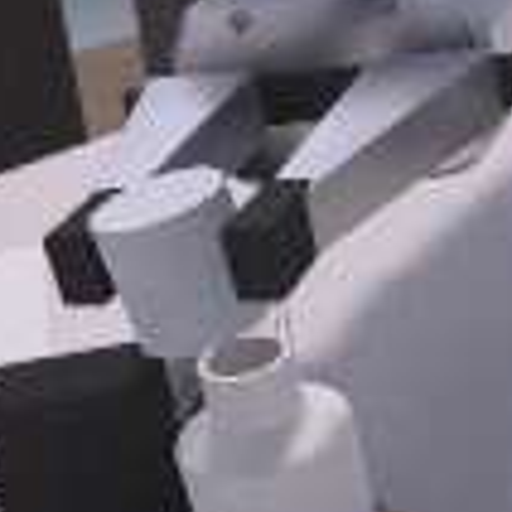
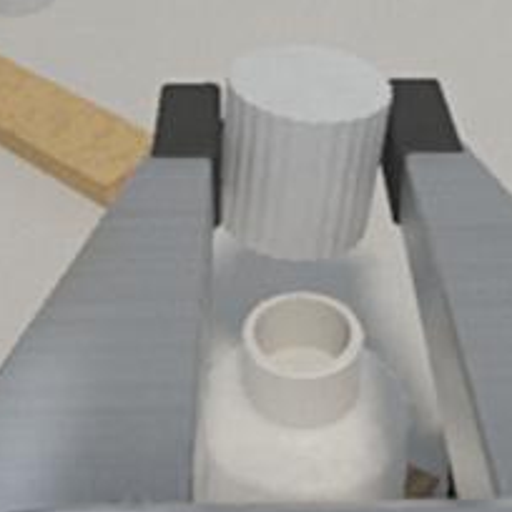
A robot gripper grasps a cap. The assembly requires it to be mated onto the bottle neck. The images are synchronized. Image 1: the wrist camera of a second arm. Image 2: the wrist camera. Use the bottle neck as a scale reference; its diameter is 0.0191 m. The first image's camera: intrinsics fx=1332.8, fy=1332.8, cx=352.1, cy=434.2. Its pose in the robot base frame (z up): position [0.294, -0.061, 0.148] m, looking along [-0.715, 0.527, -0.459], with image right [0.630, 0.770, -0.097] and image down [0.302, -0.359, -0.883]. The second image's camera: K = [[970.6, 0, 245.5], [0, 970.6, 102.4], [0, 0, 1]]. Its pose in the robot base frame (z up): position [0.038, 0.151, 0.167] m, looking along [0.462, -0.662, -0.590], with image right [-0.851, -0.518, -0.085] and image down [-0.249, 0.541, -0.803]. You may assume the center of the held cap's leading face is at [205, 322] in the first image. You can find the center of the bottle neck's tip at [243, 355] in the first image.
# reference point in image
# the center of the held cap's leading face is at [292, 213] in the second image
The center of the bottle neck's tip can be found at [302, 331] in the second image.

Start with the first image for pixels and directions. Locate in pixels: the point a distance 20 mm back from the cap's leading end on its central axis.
[165, 222]
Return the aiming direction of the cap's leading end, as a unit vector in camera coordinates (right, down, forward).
[0.29, 0.82, 0.49]
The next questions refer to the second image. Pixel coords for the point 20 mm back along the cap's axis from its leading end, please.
[306, 106]
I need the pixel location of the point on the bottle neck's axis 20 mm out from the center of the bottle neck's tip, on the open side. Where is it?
[303, 231]
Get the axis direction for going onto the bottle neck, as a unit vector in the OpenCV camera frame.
[0.02, 0.86, 0.51]
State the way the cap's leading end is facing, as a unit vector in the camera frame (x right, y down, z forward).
[-0.08, 0.87, 0.49]
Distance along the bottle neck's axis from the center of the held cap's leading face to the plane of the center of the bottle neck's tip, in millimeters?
14.1 mm
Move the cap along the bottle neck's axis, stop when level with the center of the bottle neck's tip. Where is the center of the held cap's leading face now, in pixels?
[291, 280]
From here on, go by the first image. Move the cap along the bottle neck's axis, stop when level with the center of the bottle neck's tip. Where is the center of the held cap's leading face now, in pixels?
[224, 389]
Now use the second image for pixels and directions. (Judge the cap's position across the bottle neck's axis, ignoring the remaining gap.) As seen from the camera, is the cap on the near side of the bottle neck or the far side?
far
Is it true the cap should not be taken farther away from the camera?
Yes
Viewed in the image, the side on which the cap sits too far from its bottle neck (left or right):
Left
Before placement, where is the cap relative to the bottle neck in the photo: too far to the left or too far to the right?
It's too far to the left.
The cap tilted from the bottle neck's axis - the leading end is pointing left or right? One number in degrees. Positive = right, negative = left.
-6
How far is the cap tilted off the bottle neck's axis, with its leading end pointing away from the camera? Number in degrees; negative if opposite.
-1
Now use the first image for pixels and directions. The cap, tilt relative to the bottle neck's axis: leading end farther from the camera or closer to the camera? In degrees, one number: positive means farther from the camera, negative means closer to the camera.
-2
